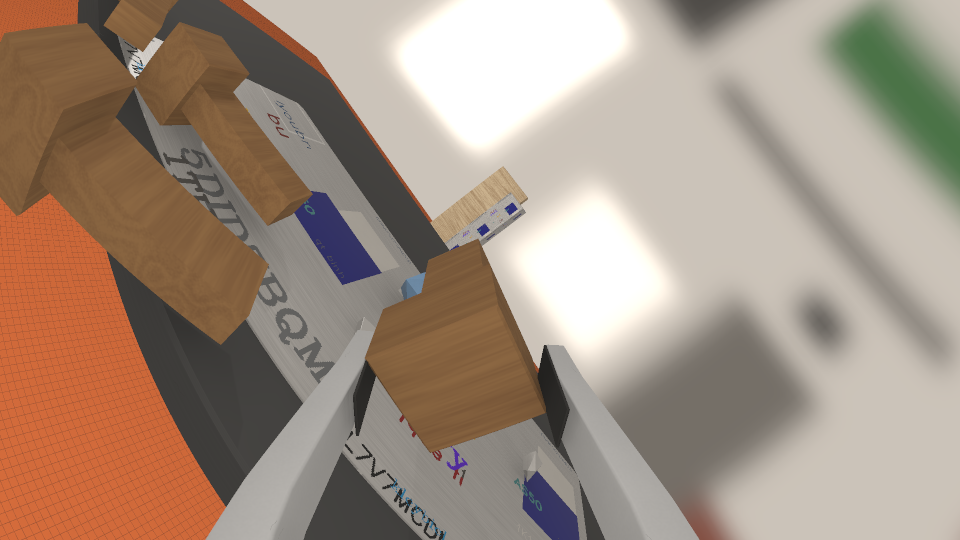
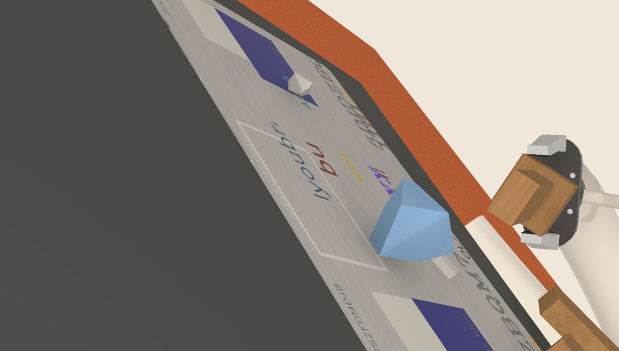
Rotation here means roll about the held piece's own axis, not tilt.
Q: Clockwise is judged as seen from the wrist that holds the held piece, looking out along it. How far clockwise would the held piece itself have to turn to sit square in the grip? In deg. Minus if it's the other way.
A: 30
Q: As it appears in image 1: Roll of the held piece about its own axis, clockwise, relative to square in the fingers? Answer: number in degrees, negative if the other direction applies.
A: -30
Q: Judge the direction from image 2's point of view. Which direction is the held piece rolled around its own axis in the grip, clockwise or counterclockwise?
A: Clockwise
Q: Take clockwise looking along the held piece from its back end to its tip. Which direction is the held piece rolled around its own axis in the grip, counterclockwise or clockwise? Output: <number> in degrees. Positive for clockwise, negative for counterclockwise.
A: -30
